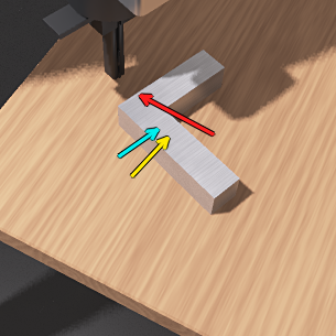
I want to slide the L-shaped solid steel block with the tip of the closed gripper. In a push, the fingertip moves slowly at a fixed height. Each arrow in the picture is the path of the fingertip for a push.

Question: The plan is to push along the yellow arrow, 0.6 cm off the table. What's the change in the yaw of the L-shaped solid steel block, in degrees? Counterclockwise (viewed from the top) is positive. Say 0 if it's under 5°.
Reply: 0
